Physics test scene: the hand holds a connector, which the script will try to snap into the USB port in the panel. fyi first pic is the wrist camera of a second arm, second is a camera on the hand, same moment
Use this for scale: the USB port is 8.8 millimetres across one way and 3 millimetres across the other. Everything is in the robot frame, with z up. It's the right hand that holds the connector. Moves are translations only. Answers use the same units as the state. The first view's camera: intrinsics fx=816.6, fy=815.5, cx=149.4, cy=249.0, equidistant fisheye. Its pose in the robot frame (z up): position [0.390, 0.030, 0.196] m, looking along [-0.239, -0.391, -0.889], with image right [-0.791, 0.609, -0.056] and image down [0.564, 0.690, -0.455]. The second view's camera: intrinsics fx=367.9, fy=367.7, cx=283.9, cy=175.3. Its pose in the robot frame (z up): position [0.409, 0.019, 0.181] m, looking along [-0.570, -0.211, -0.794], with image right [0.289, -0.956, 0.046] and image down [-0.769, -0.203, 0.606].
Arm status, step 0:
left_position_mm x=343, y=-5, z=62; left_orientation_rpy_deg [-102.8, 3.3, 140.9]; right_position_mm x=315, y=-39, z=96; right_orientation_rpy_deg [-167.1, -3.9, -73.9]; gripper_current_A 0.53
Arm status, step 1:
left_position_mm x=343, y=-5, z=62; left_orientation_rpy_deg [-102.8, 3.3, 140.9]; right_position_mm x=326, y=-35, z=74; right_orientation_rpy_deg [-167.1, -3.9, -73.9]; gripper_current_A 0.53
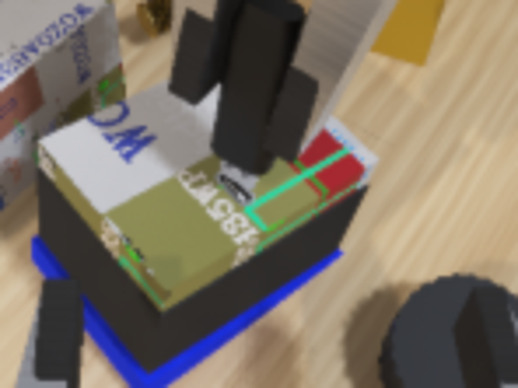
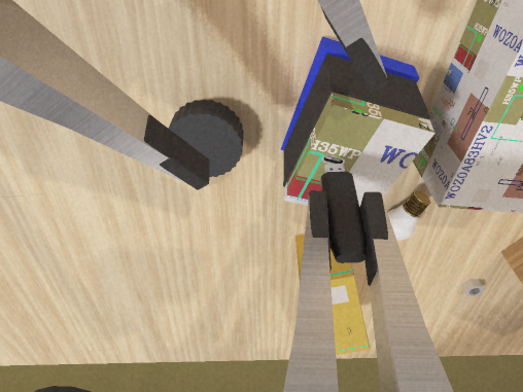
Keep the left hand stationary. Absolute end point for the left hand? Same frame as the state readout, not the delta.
x=343, y=-5, z=62

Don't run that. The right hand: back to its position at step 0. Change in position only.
x=-11, y=-4, z=22
